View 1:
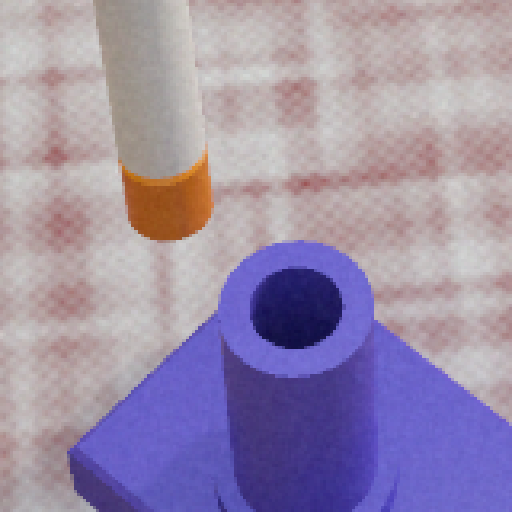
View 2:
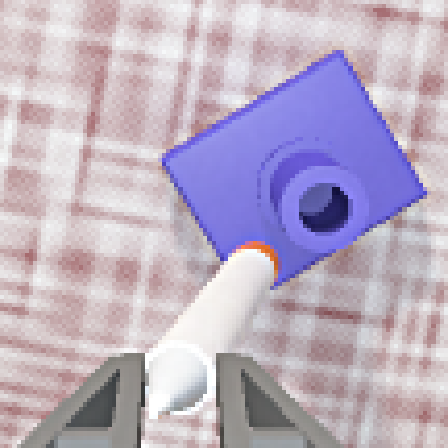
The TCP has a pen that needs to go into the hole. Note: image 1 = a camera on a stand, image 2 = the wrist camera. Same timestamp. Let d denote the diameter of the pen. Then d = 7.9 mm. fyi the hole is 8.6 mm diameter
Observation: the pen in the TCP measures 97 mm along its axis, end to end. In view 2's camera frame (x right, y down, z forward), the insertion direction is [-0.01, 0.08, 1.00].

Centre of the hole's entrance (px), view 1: (296, 307)
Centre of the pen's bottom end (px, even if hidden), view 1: (171, 215)
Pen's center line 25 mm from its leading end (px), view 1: (144, 28)
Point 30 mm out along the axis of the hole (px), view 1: (285, 126)
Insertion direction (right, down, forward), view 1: [-0.06, 0.62, 0.78]
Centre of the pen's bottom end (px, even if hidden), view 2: (255, 264)
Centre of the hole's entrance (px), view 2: (324, 208)
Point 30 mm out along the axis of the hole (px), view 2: (345, 233)
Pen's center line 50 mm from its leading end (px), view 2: (216, 322)
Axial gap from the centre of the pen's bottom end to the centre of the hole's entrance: 2.9 mm
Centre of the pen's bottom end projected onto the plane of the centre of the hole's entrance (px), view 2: (254, 262)
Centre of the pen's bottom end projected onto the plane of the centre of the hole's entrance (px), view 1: (173, 231)
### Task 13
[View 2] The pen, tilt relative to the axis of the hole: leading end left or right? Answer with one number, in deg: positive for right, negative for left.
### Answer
8.5
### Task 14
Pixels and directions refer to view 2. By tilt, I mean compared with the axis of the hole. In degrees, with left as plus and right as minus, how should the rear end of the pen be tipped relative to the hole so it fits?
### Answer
-8.5°
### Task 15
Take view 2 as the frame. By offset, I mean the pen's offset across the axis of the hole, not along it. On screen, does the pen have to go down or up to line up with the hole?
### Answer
Up
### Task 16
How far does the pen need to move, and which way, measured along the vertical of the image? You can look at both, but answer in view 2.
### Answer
8.6 mm toward the top
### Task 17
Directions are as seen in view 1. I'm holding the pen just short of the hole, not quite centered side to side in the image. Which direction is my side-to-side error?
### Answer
Leftward.
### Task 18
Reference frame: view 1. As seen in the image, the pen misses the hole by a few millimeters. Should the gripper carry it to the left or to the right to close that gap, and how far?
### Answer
To the right, 10.5 mm
